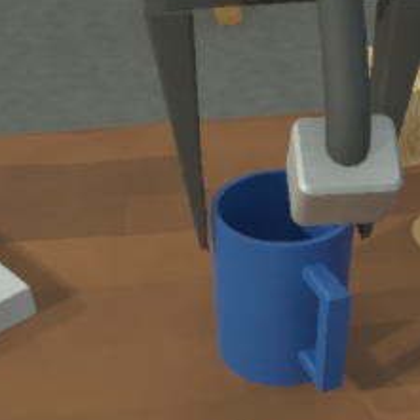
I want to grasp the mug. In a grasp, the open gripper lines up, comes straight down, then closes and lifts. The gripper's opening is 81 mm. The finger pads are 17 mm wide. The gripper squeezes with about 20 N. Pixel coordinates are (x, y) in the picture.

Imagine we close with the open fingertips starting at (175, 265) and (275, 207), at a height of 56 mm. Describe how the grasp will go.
It slips out as the fingers close.
